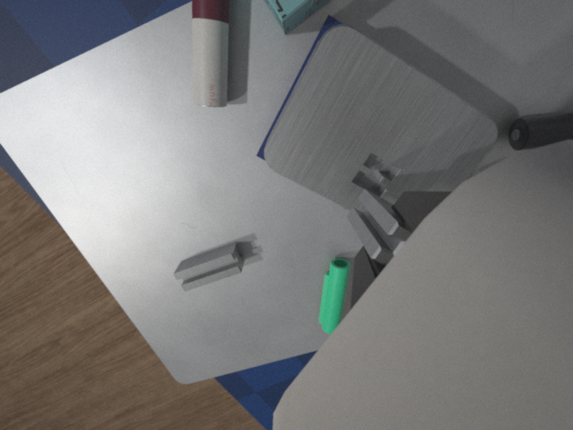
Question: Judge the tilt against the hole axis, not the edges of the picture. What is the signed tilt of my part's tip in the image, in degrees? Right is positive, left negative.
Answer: -2°
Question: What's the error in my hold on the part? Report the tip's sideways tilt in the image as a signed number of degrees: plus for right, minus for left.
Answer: -2°
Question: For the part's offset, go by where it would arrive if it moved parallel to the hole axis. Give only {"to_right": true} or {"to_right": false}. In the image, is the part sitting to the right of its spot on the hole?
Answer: {"to_right": false}
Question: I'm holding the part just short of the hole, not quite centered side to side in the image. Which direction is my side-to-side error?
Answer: Leftward.
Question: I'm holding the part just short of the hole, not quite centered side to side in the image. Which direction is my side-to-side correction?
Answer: Rightward.
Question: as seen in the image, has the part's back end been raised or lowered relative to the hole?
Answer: it's been raised.
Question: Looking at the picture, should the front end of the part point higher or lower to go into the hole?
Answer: higher
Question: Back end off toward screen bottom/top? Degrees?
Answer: Toward screen top, 4°
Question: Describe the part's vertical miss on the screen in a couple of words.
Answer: Too far down
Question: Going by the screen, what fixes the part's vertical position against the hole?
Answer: Bring it higher
